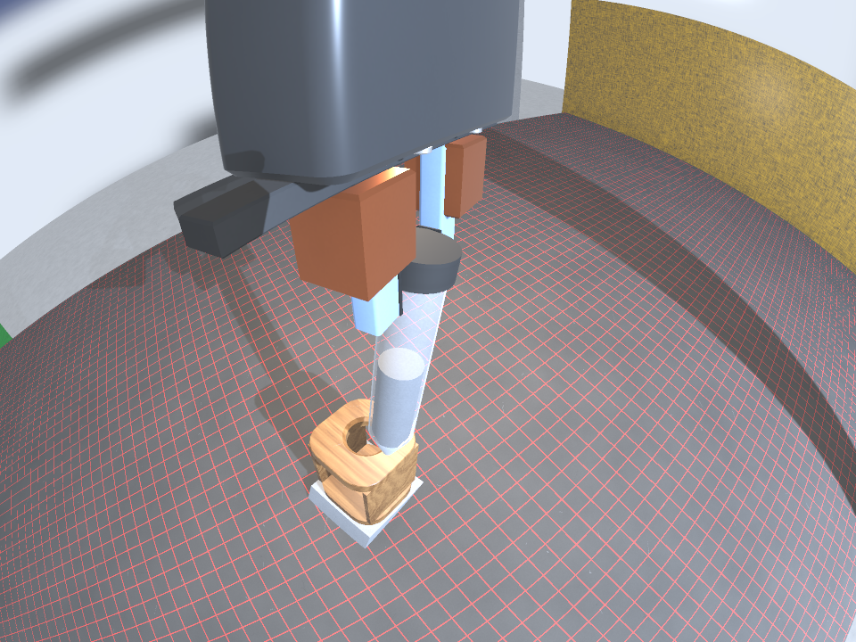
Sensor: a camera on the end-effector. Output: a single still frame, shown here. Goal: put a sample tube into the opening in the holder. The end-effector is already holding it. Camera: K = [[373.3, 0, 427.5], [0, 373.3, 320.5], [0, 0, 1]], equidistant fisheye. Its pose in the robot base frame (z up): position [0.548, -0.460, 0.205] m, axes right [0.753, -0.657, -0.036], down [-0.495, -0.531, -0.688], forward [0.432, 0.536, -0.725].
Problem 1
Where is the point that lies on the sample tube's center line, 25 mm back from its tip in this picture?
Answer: [392, 421]

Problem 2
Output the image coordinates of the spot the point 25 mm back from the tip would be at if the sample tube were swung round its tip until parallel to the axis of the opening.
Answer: [387, 422]

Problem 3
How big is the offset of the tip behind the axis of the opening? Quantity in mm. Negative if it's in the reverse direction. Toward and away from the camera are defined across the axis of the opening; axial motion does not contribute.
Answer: -16.8

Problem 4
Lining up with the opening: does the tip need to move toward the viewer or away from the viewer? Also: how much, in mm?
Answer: 16.8 mm away

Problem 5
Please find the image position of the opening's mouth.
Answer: [366, 435]

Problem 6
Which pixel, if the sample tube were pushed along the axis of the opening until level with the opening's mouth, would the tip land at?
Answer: [387, 460]

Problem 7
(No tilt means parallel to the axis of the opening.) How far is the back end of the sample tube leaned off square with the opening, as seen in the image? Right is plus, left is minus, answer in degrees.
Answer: 5°

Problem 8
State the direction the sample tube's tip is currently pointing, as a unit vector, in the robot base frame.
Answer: [-0.25, 0.01, -0.97]

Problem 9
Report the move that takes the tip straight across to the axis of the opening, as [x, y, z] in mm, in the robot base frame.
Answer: [0.2, 20.1, -0.8]

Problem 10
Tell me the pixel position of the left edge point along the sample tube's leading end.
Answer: [382, 450]

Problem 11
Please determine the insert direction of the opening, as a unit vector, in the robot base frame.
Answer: [-0.18, -0.04, -0.98]

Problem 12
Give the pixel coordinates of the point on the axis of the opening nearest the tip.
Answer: [365, 425]

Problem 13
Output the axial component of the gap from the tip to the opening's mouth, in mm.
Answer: 10.3

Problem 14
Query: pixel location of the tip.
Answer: [387, 450]

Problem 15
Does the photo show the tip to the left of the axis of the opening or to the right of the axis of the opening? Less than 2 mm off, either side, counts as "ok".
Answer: right

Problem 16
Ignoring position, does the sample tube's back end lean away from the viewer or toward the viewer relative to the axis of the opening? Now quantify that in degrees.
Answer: 0°
